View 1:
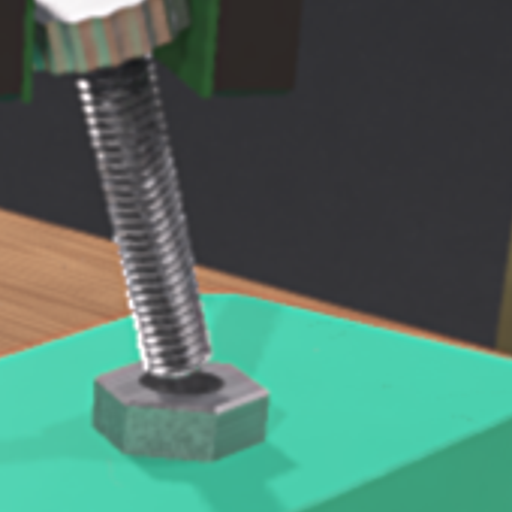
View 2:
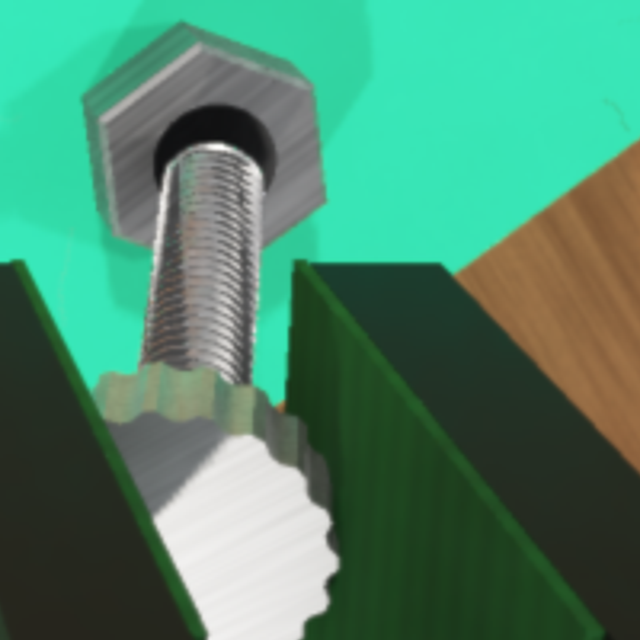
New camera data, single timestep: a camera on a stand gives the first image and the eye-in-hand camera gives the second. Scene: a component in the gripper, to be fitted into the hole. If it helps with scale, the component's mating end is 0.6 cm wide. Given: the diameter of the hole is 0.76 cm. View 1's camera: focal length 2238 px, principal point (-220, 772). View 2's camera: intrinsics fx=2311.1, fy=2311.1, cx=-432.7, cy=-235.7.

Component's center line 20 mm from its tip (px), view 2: (195, 369)
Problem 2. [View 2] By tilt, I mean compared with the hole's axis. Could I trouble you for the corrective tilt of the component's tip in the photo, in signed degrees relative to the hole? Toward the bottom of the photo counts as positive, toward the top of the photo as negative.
+9°
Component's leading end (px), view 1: (179, 361)
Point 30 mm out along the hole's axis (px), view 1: (210, 24)
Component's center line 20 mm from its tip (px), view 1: (133, 151)
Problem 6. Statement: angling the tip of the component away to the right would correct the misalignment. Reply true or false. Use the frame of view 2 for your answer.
false
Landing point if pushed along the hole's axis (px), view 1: (177, 383)
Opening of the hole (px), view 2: (214, 163)
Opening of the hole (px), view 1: (181, 381)
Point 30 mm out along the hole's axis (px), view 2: (384, 379)
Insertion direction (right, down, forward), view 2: [0.00, -0.18, 0.98]
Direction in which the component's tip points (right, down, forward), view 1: [0.30, 0.75, 0.60]
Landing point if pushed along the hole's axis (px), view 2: (205, 172)
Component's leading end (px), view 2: (214, 184)
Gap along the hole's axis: 2 mm
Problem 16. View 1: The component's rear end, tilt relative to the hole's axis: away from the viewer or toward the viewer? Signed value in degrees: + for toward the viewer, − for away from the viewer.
14
